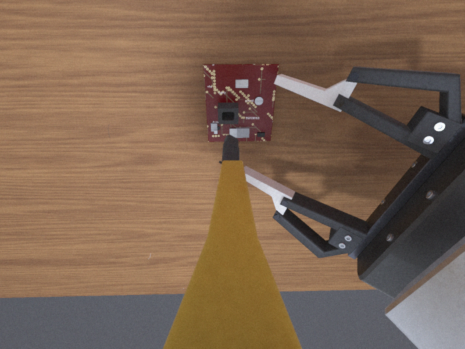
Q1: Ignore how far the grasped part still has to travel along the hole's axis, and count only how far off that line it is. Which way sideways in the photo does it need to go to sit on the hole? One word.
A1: left
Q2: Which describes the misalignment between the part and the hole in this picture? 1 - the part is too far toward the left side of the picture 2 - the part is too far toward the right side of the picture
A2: 2
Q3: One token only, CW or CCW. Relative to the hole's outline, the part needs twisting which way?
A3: CCW
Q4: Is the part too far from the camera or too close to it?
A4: Too far from the camera, by 5.4 mm.
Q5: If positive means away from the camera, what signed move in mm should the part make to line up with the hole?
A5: -5.4 mm
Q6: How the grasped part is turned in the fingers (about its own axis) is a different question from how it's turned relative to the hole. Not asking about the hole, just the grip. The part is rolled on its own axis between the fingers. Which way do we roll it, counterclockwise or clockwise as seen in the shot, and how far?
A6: Counterclockwise, 31°
